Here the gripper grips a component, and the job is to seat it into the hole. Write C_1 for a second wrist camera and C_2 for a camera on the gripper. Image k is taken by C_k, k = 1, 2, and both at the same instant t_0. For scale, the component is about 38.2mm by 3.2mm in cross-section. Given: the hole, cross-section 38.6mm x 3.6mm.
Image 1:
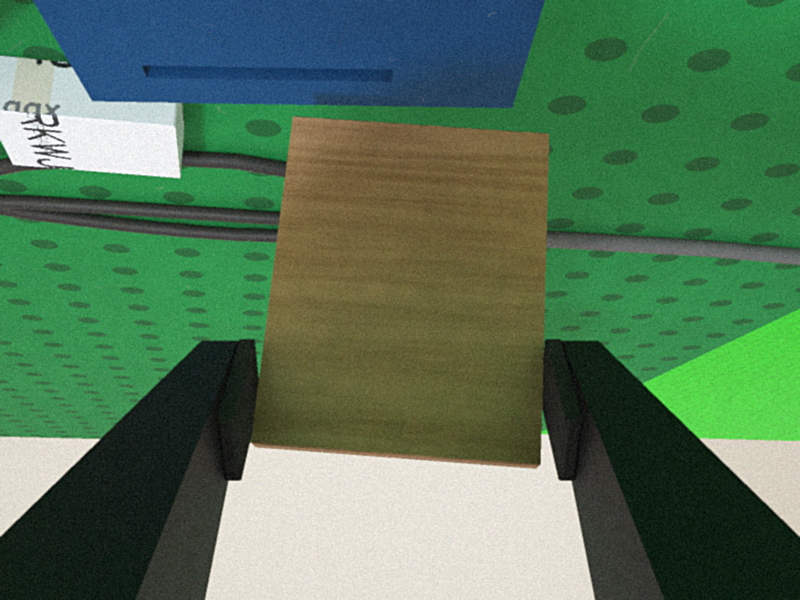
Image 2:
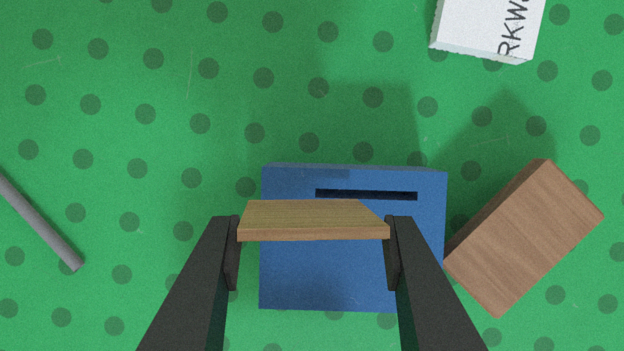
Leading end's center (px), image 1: (420, 129)
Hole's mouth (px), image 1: (268, 73)
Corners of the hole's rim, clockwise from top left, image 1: (141, 65), (392, 69), (392, 82), (147, 77)
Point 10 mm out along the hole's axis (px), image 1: (266, 131)
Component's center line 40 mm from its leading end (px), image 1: (400, 389)
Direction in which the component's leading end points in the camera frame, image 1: [0.08, -0.95, 0.32]
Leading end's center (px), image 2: (303, 203)
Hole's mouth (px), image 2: (366, 194)
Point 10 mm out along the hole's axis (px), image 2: (369, 197)
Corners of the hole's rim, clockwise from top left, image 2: (315, 188), (417, 191), (417, 200), (315, 197)
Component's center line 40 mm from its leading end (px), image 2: (311, 226)
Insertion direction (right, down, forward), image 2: [0.00, -0.07, 1.00]
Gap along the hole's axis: 10.8 mm
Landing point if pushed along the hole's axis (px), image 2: (303, 199)
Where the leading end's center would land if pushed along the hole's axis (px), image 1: (419, 66)

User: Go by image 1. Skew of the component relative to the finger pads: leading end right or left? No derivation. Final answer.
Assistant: Right

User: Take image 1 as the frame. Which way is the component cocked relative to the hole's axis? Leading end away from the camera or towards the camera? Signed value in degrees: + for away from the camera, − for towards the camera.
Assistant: 1

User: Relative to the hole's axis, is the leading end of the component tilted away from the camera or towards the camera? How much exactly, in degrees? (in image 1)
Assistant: Away, 1°

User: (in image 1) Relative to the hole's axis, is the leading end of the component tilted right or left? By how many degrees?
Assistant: Right, 4°

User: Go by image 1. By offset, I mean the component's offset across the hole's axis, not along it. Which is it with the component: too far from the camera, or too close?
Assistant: Too close to the camera, 3.7 mm.

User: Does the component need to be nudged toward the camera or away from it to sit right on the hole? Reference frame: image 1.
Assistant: Away from it

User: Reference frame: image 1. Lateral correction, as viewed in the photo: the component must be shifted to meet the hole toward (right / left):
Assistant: Left

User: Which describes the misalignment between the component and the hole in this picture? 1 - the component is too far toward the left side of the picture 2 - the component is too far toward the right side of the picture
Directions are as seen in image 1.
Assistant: 2

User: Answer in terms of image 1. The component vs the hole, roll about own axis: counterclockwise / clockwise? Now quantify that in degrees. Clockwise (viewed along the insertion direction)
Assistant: Counterclockwise, 2°

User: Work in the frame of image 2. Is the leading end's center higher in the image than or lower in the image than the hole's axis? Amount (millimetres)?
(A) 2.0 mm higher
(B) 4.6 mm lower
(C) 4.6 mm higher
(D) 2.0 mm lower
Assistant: D

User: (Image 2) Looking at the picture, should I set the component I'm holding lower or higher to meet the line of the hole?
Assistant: higher
